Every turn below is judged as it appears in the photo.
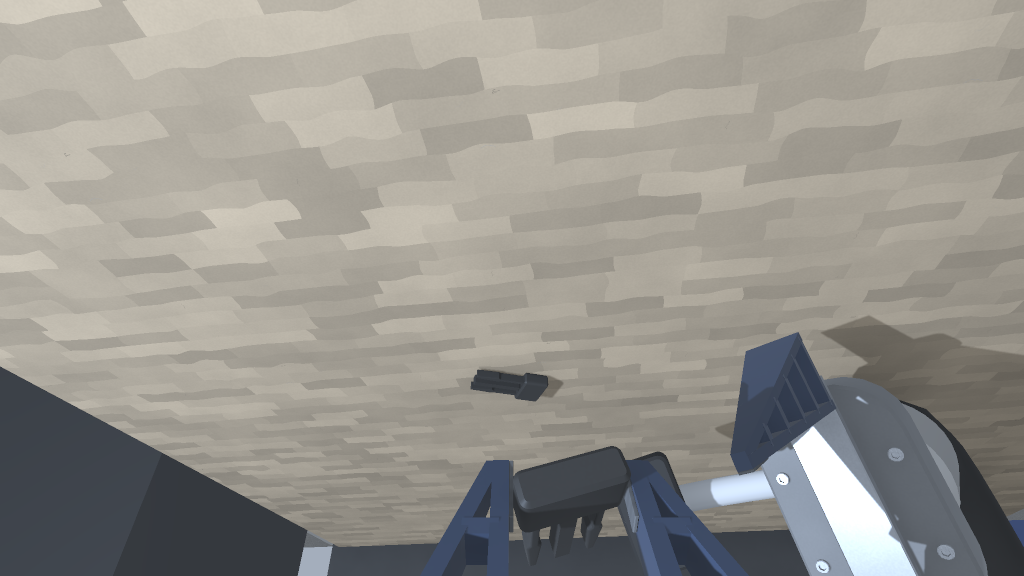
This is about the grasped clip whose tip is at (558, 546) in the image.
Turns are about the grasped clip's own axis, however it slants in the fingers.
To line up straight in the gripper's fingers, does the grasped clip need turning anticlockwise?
no
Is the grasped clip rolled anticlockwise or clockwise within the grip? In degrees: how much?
16° anticlockwise
